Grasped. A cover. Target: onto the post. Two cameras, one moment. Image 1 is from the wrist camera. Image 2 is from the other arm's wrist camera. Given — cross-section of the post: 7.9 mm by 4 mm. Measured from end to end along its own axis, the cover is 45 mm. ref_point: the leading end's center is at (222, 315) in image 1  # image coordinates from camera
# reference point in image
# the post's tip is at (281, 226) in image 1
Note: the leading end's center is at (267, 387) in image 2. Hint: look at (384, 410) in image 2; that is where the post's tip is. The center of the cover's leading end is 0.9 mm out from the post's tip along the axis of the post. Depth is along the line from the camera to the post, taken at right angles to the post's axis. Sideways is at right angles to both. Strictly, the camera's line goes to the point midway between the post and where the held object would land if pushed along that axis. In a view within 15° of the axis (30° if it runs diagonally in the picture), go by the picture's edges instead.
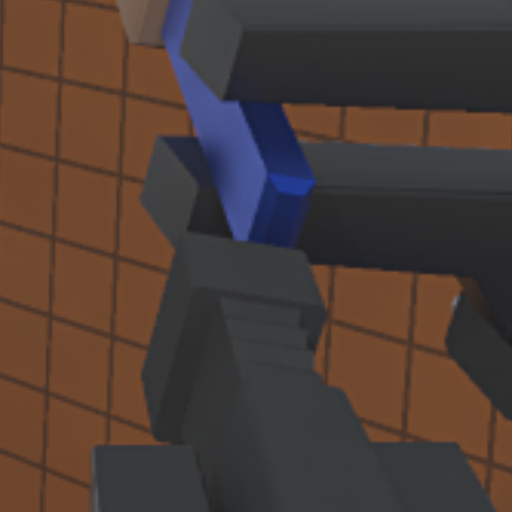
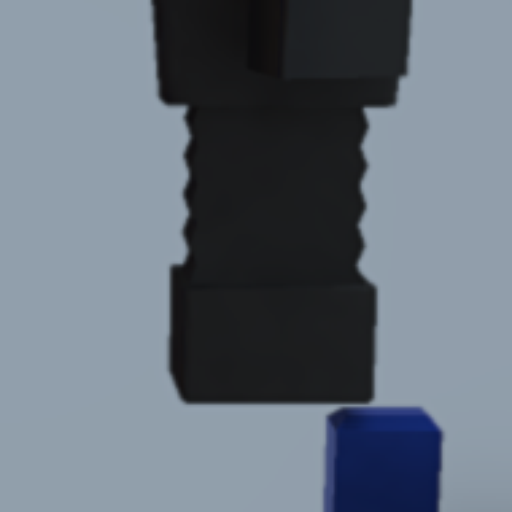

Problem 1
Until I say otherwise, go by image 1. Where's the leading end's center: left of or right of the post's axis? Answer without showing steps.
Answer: left

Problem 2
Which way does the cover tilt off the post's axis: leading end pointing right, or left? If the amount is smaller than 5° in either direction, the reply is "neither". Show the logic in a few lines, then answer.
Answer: Leading end at (222, 315)
20 mm back along its center line: (263, 465)
If it were straight, that would be at (271, 466)
The difference has a component of 7.1 px left
At about 14.27 px/mm, that's 7.1 / 14.27 = 0.5 mm
Its back end leans asin(0.5 / 20) = 1° that way, so its leading end points right
Answer: neither

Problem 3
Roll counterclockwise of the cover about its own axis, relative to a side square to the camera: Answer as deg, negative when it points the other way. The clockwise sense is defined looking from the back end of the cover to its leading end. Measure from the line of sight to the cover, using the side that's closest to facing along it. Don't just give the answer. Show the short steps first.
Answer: Across its leading end, its midline runs from (158, 305) to (285, 326)
Square to the camera, that would run from (158, 330) to (286, 300)
So it's rolled about 27° clockwise
Answer: -27

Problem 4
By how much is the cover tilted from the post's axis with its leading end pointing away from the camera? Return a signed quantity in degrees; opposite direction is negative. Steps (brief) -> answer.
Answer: If it were straight, the cover would be seen about 34° from end-on
It's seen about 33° from end-on
Its back end leans 34 - 33 = 1° closer to the camera, so its leading end points farther from the camera
Answer: 1

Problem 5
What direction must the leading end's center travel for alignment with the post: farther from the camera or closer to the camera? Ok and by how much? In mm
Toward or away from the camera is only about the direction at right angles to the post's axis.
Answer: 5.6 mm closer

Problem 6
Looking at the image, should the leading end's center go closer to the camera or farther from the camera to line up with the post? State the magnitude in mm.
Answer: 5.6 mm closer

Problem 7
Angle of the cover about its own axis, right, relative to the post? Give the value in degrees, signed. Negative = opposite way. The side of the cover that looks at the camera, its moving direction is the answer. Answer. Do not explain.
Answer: -1
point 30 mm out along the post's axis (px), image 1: (373, 454)
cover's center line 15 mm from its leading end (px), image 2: (272, 191)
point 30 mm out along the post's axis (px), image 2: (400, 5)
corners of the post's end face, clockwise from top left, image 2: (342, 406), (421, 406), (427, 414), (347, 414)
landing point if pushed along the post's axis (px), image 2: (267, 399)
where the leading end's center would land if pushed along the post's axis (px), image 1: (220, 309)
